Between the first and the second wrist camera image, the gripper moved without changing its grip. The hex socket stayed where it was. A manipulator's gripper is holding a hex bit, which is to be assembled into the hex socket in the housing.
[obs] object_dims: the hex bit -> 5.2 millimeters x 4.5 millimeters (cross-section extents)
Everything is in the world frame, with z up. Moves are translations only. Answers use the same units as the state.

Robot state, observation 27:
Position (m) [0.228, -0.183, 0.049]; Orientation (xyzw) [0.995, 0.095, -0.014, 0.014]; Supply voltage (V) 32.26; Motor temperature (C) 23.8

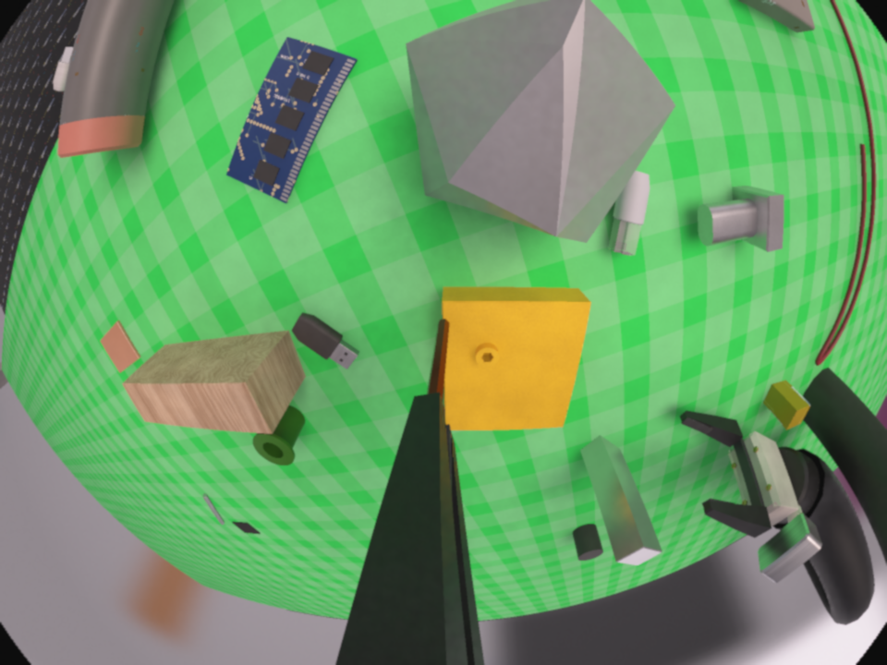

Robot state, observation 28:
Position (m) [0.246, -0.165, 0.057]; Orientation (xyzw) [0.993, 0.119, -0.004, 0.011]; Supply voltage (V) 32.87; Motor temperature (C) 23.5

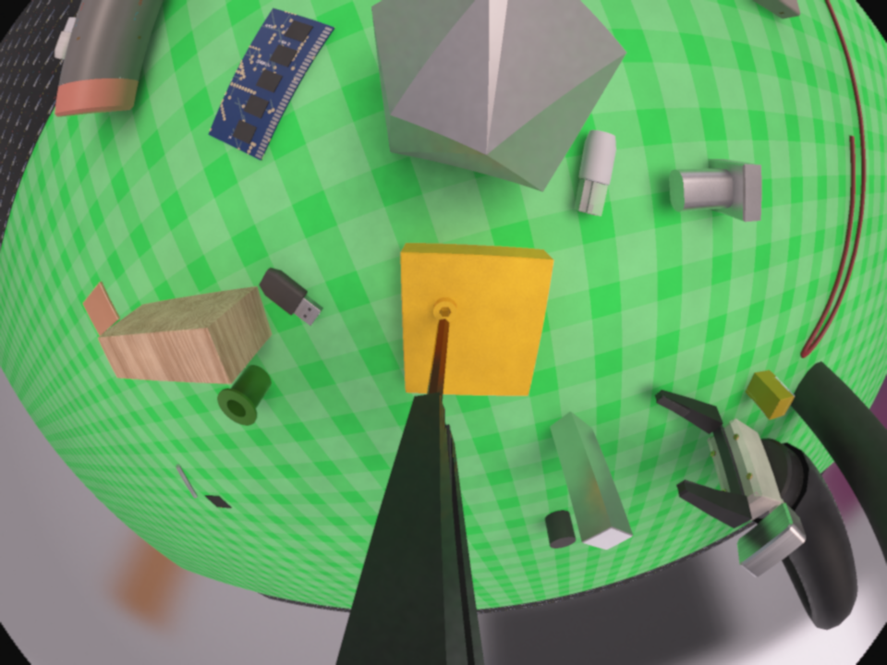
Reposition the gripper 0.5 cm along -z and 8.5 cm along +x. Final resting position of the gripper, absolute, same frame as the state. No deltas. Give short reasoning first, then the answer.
Now at [0.246, -0.165, 0.057]
Move by [0.085, 0.000, -0.005]
x: 0.246 + 0.085 = 0.331
y: -0.165 + 0.000 = -0.165
z: 0.057 - 0.005 = 0.052
Answer: [0.331, -0.165, 0.052]
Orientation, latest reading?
[0.993, 0.119, -0.004, 0.011]
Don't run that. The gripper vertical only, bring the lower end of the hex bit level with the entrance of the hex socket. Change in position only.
[0.000, 0.000, -0.010]
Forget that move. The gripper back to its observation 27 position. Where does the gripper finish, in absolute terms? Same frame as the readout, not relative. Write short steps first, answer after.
Now at [0.246, -0.165, 0.057]
Move by [-0.018, -0.018, -0.008]
x: 0.246 - 0.018 = 0.228
y: -0.165 - 0.018 = -0.183
z: 0.057 - 0.008 = 0.049
Answer: [0.228, -0.183, 0.049]
